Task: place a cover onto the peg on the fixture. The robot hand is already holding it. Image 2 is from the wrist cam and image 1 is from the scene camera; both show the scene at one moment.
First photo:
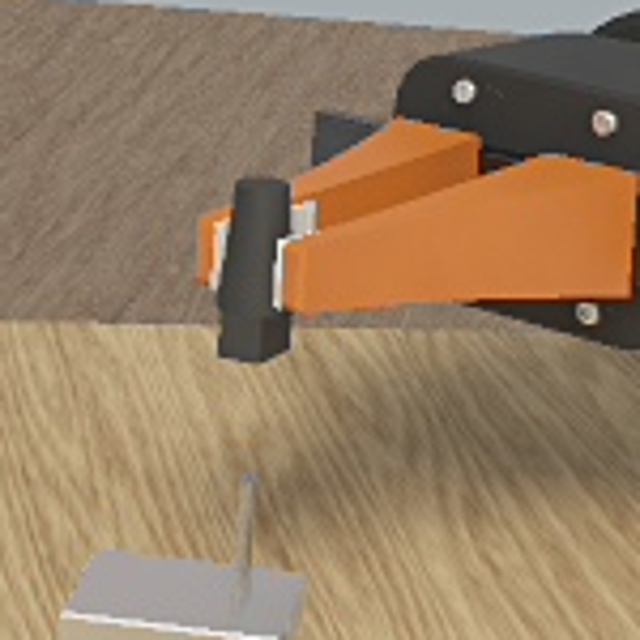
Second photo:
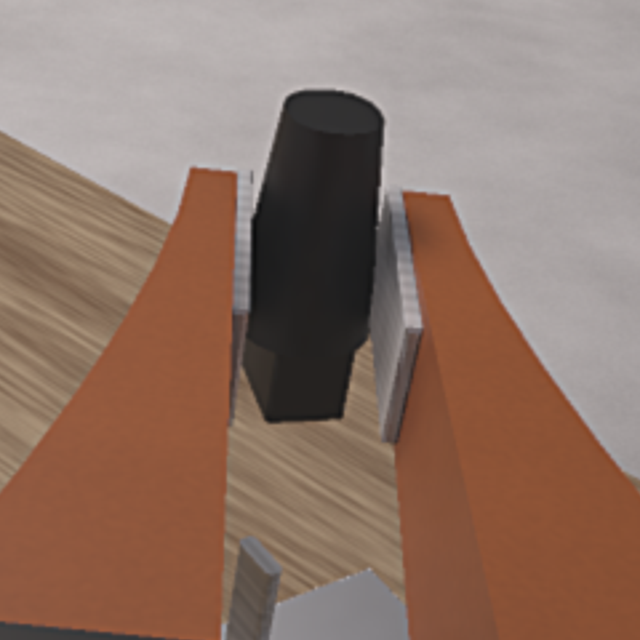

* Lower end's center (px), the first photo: (254, 353)
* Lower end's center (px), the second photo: (288, 386)
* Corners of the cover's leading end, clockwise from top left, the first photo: (216, 357), (248, 340), (291, 349), (259, 366)
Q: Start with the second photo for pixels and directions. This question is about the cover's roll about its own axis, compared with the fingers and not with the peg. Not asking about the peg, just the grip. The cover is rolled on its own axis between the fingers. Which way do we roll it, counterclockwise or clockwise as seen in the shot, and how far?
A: Clockwise, 15°
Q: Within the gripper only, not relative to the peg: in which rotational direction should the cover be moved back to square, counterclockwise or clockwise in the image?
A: Clockwise
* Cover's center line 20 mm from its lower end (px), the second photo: (314, 229)
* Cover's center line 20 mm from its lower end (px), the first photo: (259, 251)
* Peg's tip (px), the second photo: (260, 555)
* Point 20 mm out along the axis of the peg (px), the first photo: (253, 378)
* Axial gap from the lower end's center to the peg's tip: 25.0 mm
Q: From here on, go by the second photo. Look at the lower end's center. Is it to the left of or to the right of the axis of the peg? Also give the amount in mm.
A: 0.0 mm
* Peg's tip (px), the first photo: (247, 479)
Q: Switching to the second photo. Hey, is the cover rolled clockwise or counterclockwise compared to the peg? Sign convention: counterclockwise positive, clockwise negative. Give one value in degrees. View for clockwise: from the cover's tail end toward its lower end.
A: -19
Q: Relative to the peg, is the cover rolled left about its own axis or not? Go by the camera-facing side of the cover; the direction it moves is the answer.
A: Yes
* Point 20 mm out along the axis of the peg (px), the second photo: (282, 424)
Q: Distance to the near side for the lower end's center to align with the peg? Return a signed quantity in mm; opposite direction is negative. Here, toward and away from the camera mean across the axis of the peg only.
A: 0.2
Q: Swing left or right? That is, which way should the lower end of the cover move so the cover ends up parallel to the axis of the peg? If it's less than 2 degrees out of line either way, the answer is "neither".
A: neither
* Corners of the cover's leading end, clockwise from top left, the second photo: (235, 354), (310, 350), (344, 421), (265, 425)
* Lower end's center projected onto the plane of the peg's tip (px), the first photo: (247, 479)
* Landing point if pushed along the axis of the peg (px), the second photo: (260, 553)
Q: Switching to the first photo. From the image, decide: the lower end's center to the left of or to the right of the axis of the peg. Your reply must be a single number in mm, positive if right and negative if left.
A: -0.1
